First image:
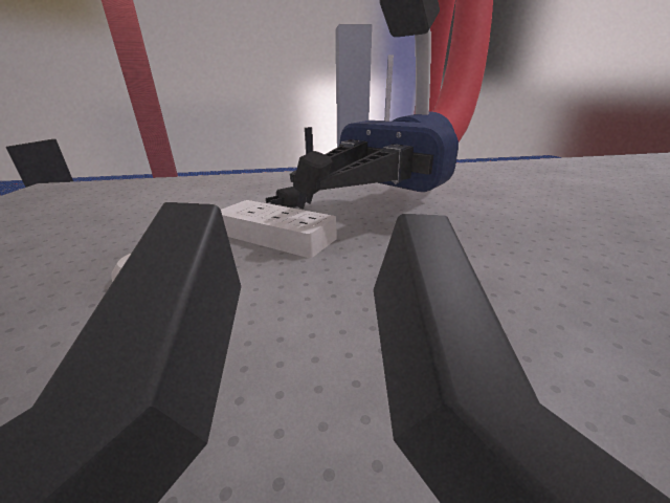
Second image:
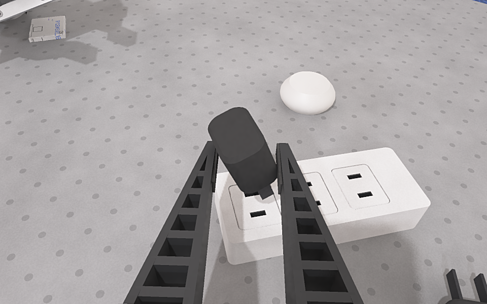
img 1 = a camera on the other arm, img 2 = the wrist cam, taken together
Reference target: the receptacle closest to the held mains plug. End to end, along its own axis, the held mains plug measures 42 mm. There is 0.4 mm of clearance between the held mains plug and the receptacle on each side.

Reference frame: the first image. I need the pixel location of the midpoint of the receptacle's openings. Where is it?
[307, 220]
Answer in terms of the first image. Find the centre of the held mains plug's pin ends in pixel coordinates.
[303, 205]
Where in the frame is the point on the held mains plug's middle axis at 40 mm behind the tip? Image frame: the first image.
[316, 159]
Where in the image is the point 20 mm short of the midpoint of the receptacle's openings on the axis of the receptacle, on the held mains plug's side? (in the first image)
[306, 197]
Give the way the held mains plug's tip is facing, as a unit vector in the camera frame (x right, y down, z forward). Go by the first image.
[-0.30, 0.76, 0.58]
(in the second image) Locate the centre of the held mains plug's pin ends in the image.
[262, 186]
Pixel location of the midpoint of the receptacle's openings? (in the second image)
[254, 203]
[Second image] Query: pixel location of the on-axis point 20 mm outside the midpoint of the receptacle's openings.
[257, 178]
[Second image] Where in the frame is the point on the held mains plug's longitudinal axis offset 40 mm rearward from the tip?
[234, 133]
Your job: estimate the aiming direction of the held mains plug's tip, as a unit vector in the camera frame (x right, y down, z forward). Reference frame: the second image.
[0.32, 0.60, 0.73]
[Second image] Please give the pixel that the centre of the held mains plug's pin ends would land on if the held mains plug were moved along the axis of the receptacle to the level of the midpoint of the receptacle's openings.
[261, 202]
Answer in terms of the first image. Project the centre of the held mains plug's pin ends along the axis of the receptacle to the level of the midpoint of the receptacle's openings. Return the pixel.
[304, 219]
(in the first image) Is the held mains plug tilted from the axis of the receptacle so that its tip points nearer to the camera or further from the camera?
further
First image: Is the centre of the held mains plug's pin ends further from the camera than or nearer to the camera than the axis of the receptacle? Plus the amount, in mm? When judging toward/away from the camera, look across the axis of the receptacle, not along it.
further, 2 mm
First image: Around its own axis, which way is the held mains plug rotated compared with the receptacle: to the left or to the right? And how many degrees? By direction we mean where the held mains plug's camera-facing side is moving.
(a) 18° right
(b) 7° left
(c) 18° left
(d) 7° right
d
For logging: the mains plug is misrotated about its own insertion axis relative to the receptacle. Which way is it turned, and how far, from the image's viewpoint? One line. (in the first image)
counterclockwise 7 degrees
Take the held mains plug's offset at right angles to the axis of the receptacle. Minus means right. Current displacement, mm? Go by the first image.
3 mm
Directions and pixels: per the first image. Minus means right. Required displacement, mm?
-3 mm
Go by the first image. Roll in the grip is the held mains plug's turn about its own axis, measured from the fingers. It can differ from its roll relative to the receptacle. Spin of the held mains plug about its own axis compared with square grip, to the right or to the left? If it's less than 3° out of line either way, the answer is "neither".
right
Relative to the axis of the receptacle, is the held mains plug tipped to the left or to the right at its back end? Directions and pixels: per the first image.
right
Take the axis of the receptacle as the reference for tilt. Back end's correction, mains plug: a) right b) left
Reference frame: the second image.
a
